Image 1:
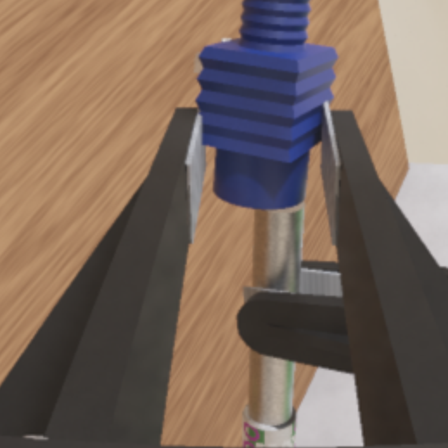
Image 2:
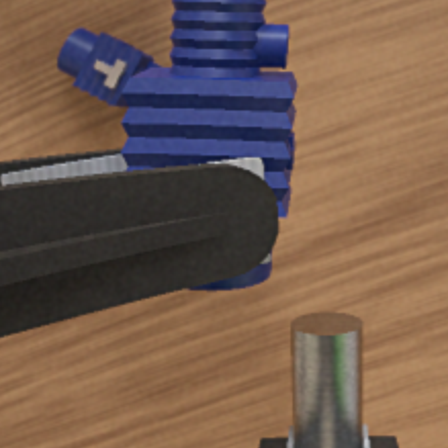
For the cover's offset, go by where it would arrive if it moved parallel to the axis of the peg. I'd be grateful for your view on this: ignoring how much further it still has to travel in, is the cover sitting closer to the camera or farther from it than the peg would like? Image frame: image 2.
closer

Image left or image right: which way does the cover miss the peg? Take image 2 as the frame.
Image left

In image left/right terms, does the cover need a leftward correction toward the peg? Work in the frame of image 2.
No

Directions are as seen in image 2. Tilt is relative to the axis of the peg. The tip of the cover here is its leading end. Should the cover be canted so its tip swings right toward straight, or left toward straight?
Right
